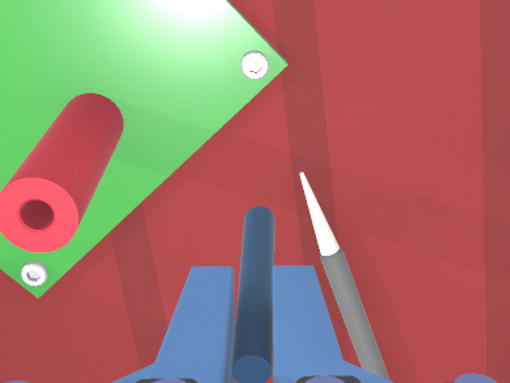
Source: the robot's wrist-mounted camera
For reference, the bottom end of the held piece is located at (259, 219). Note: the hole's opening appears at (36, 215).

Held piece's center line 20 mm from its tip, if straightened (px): (260, 273)
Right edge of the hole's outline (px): (53, 220)

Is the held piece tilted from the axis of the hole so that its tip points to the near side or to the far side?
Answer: Near side

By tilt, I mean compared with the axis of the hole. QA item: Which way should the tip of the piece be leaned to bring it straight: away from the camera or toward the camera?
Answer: The tip should be leaned 7° away from the camera.
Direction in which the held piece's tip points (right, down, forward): [-0.02, -0.50, 0.86]
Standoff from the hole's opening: 2.2 mm
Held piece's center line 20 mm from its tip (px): (256, 287)
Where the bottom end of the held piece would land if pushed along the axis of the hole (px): (259, 214)
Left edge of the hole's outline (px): (20, 211)

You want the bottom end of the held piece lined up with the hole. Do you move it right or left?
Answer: Left
